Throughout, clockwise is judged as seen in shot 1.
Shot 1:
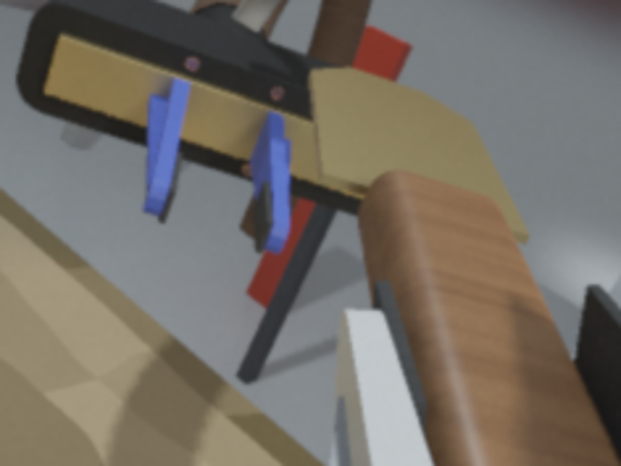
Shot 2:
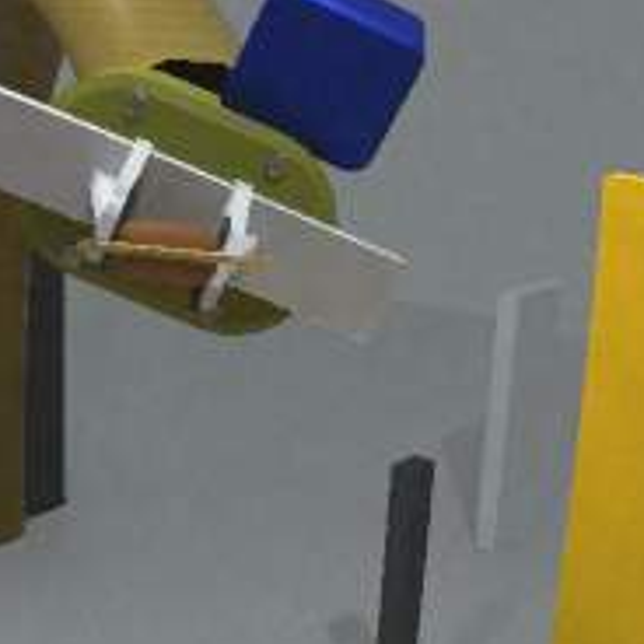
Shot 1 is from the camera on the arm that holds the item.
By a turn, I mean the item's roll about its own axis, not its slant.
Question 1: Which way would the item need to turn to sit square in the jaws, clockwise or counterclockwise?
Counterclockwise
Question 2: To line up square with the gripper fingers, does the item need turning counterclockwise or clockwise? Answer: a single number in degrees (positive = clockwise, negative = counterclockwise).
-18
